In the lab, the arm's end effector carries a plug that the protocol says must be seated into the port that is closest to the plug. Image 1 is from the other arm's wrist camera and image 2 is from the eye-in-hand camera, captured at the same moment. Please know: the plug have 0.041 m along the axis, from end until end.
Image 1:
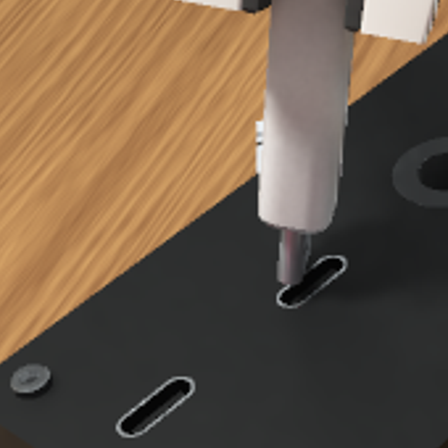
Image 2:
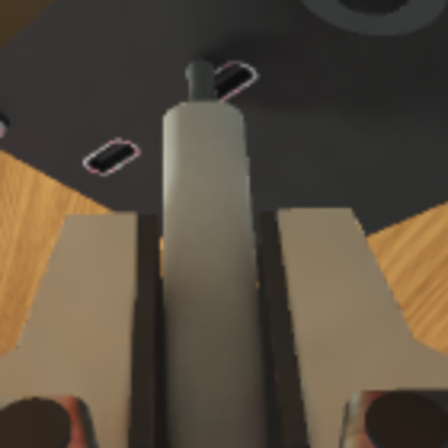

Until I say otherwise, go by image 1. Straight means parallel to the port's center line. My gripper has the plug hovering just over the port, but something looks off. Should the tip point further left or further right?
Further right.

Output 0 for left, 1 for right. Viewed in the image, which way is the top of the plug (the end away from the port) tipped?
1
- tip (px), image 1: (293, 266)
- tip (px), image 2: (201, 90)
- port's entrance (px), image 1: (312, 281)
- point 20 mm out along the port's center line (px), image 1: (270, 120)
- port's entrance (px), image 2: (222, 83)

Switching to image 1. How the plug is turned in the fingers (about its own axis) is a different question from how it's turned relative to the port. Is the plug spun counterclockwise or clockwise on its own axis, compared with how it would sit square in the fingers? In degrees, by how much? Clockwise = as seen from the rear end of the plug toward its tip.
0 deg
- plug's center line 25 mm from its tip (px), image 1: (312, 34)
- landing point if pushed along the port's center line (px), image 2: (205, 77)

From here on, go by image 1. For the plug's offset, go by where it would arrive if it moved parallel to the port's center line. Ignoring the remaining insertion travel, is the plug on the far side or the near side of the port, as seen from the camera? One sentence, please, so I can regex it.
It is on the far side.

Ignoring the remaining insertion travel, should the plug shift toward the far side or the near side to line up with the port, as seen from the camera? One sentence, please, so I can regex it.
It should shift toward the near side.

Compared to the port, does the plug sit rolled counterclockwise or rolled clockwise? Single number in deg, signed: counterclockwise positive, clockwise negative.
37

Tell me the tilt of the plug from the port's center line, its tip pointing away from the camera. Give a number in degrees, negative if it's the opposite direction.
-8

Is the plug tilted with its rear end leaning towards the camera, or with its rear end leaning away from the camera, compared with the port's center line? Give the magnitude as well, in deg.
away, 8 deg
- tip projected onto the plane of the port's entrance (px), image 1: (296, 278)
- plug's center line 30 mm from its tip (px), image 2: (214, 369)
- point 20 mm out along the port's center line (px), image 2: (177, 274)
